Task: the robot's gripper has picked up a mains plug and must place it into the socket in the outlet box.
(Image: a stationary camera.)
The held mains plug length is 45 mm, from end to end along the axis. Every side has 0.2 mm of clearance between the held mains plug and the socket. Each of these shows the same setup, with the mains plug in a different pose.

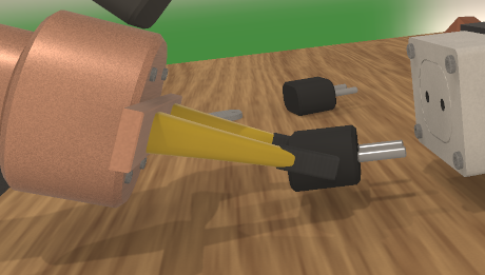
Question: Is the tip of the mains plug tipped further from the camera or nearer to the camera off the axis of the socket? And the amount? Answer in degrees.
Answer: Nearer, 11°

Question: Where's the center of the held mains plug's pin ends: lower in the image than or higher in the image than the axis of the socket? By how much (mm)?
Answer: Lower, 16.6 mm

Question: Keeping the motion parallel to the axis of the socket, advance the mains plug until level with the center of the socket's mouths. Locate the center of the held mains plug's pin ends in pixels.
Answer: (432, 143)

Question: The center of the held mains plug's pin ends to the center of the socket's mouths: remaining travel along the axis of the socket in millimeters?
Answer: 11.7 mm

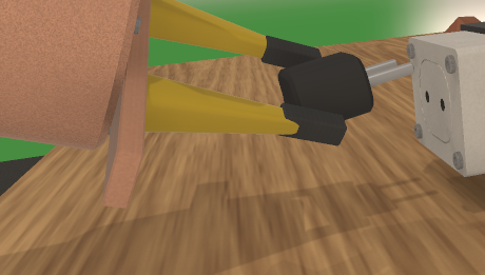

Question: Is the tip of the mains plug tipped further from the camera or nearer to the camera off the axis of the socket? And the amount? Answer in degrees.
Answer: Further, 2°

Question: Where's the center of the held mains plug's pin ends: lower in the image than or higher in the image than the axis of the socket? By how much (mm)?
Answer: Higher, 14.9 mm

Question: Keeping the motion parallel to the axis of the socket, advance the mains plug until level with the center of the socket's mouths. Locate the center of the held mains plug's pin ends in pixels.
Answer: (431, 61)

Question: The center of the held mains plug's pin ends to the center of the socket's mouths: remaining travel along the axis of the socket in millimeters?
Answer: 10.9 mm

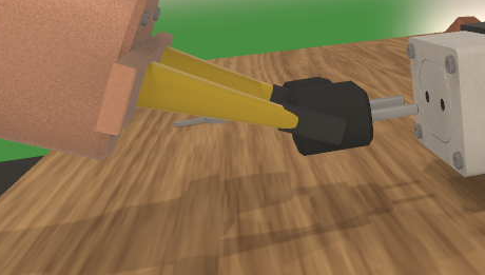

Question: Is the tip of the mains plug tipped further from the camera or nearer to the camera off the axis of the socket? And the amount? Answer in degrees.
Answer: 0°

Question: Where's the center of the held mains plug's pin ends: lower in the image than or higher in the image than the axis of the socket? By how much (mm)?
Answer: 0.0 mm

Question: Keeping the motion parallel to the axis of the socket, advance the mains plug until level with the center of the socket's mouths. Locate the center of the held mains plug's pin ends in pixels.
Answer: (434, 100)

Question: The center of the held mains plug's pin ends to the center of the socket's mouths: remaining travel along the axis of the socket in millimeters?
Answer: 9.9 mm

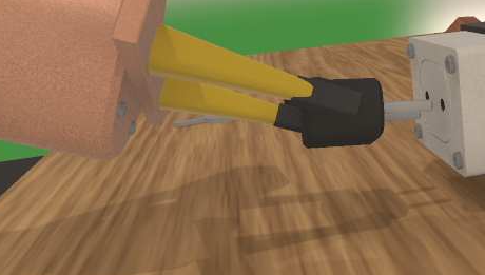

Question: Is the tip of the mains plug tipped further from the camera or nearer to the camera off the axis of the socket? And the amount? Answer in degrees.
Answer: Nearer, 1°

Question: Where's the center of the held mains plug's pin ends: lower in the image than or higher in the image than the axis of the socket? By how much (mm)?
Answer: Lower, 2.9 mm

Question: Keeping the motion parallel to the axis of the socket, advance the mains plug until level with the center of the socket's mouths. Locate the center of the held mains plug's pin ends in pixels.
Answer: (442, 107)

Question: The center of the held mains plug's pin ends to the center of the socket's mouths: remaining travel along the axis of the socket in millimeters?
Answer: 6.8 mm

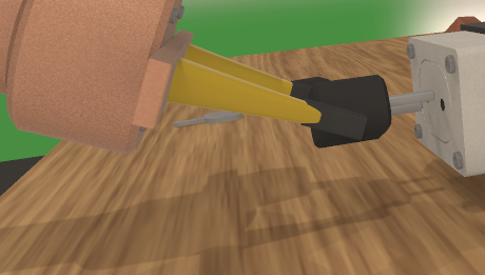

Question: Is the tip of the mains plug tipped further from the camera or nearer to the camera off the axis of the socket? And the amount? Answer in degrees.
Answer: 0°

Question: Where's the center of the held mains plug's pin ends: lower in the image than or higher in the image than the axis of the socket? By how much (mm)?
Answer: Higher, 0.5 mm

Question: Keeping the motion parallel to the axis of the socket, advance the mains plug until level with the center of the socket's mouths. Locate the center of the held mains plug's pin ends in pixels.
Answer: (431, 99)

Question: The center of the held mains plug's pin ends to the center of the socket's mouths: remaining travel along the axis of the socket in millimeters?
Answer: 1.9 mm

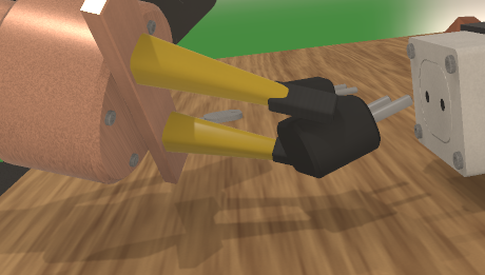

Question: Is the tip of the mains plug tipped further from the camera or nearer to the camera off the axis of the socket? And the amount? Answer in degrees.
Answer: Further, 10°

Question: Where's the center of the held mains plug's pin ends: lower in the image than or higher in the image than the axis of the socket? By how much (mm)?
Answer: Higher, 2.4 mm

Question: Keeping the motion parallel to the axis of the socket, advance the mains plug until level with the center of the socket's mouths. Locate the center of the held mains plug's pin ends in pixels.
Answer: (433, 94)

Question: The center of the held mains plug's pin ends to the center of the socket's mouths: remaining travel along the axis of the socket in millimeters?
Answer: 13.6 mm

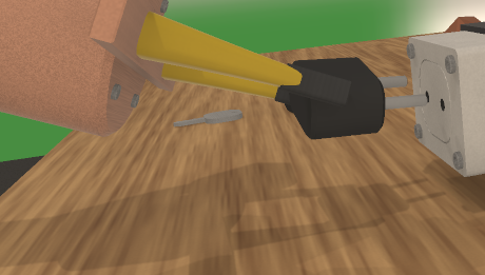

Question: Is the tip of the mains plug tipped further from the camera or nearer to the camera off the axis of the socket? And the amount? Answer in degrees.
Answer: Further, 8°

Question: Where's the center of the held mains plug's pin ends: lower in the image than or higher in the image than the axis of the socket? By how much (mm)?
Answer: Higher, 5.1 mm

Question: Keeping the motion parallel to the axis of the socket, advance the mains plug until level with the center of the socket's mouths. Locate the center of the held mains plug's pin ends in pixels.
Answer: (434, 87)

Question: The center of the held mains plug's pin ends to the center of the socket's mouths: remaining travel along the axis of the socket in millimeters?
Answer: 7.5 mm

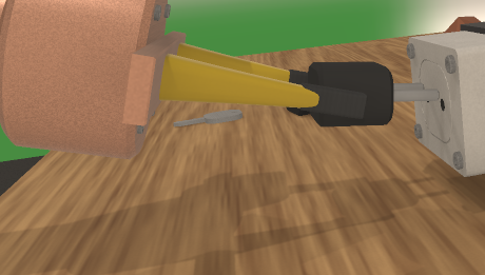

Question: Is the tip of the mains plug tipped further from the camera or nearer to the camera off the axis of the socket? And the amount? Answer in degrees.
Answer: Further, 1°

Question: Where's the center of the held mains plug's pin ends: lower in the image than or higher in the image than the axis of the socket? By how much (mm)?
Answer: Higher, 3.8 mm

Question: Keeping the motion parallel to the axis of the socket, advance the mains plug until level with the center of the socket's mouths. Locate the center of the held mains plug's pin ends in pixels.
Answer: (434, 90)

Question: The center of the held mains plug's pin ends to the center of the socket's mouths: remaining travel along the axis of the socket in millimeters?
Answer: 1.6 mm
